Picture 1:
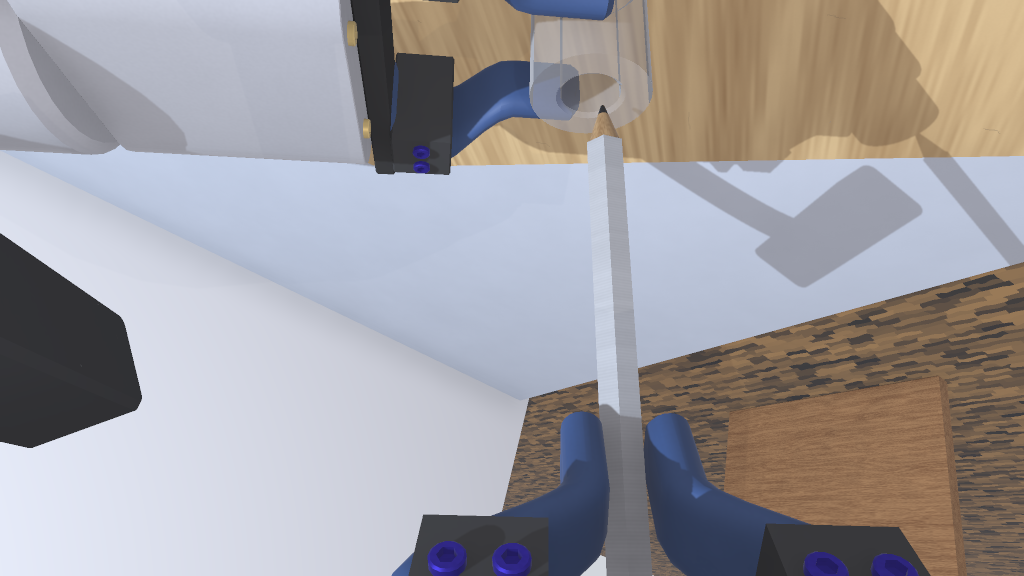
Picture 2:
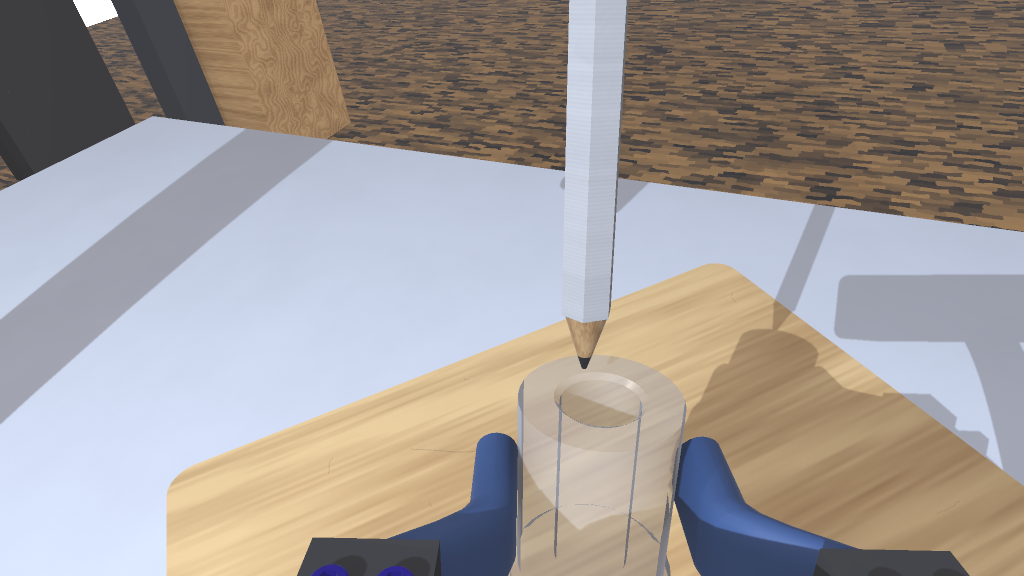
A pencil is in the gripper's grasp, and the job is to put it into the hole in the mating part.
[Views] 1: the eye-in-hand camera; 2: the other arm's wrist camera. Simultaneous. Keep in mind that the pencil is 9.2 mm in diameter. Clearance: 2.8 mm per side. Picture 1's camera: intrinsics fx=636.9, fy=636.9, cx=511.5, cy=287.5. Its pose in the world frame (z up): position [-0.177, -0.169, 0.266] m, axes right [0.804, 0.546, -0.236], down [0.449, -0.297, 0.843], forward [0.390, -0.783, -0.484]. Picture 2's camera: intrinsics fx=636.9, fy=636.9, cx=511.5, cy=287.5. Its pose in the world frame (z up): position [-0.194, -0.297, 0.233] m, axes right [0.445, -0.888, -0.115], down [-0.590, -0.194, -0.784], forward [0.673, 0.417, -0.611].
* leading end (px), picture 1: (602,106)
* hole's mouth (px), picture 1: (590,96)
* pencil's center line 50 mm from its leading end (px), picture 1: (613,301)
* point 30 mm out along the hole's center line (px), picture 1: (592,204)
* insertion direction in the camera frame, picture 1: [0.03, -0.93, 0.37]
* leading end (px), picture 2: (584,367)
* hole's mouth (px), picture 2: (600,397)
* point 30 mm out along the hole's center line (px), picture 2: (611,241)
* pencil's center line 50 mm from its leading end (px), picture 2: (596,77)
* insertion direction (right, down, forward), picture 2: [0.00, 0.91, 0.42]
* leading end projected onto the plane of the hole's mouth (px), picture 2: (582,390)
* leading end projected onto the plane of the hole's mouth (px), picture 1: (601,89)

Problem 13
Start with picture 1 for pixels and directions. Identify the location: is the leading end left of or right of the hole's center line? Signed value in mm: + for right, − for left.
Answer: 2.8

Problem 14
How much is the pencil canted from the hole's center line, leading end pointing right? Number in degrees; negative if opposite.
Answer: -1

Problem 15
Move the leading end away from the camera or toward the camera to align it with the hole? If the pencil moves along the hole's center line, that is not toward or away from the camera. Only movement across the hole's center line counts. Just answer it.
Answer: away

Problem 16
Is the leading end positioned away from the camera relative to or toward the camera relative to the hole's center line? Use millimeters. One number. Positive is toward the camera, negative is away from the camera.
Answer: 2.5

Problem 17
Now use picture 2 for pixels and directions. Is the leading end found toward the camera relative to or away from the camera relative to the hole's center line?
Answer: away

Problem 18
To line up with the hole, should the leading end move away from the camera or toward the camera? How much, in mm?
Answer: toward, 1.7 mm
